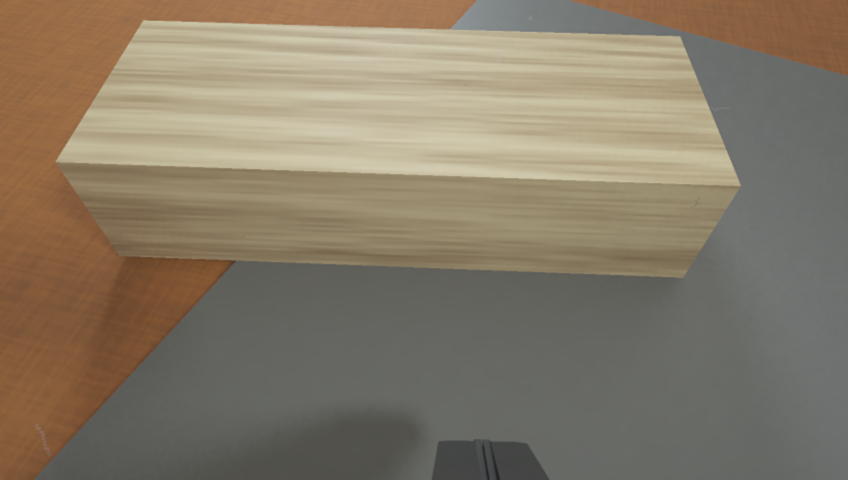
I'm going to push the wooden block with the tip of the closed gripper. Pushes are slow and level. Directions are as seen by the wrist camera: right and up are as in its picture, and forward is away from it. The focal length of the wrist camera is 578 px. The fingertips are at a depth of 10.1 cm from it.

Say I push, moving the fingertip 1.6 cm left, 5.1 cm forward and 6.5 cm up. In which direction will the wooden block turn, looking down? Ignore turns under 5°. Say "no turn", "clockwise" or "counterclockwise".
no turn

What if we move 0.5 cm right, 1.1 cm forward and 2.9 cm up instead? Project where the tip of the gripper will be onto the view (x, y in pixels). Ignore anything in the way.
(498, 282)

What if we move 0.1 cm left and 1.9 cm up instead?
(476, 342)

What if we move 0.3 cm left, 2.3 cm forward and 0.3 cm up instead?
(455, 399)

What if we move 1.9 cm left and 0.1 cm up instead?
(371, 447)

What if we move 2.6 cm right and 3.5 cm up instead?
(627, 249)
